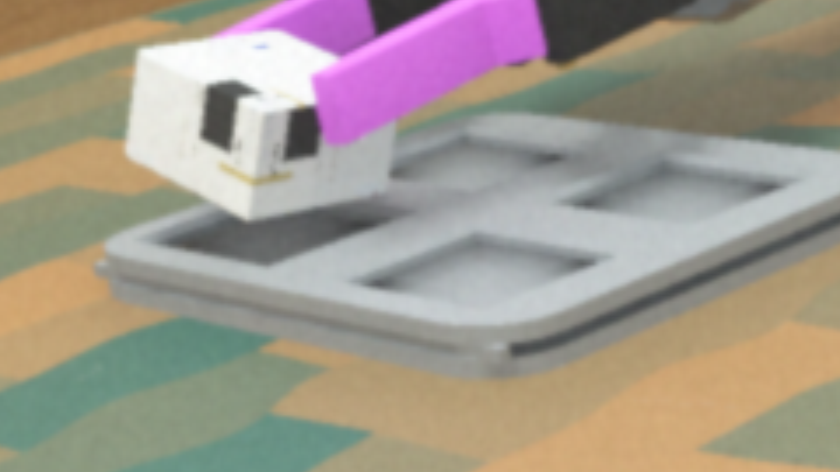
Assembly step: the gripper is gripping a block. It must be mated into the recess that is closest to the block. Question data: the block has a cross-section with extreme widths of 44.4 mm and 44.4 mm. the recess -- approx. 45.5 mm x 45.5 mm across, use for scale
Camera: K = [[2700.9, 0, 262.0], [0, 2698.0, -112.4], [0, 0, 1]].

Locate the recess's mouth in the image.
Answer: [274, 225]
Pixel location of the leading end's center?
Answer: [255, 175]
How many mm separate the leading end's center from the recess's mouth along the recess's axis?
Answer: 14.0 mm
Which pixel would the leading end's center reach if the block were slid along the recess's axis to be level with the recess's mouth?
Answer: [262, 232]
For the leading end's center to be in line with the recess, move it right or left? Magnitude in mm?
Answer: 3.1 mm right
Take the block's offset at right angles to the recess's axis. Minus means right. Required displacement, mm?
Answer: -3.1 mm
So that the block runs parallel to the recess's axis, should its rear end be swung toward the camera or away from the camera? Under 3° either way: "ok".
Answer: Away
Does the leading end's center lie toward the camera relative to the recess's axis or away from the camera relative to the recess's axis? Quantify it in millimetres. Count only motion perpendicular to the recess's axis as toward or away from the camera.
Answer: Hard to tell from this view: somewhere between 16.0 mm toward and 2.0 mm toward. I'd look again from closer, or from another side.
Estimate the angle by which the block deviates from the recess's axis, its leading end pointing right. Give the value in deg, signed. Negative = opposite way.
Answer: -14
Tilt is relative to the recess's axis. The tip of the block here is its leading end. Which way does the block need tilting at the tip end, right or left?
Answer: Right
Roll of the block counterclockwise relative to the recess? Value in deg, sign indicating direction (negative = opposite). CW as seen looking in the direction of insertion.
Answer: 0
